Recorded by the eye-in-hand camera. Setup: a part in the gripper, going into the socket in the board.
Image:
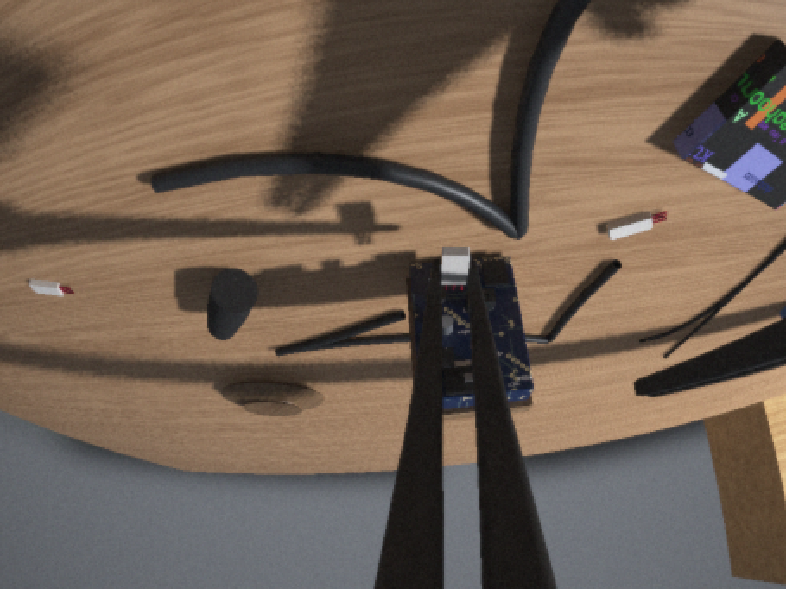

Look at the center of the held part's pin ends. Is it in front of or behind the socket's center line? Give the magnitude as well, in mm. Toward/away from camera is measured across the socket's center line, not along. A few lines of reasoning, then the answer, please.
Tip at x=453, y=288, socket at x=481, y=295
Gap along the axis ≈ 7.1 mm
Pushed straight in, it lands at x=452, y=297
Its miss has a component of 5.7 px toward the viewer
Scale that way ≈ 2.41 px/mm
Offset = 5.7 / 2.41 = 2.4 mm
Answer: In front, 2.4 mm
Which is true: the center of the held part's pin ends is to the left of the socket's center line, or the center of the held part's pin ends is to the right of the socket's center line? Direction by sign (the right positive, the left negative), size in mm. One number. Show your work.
Tip at x=453, y=288, socket at x=481, y=295
Gap along the axis ≈ 7.1 mm
Pushed straight in, it lands at x=452, y=297
Its miss has a component of 28.1 px to the left
Scale that way ≈ 2.7 px/mm
Offset = 28.1 / 2.7 = 10.4 mm
Answer: -10.4
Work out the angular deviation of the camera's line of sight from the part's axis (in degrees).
26°
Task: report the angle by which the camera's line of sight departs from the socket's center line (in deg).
27°
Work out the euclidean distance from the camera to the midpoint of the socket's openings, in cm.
17.5 cm
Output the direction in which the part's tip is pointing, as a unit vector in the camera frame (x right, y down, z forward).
[0.00, 0.51, 0.86]
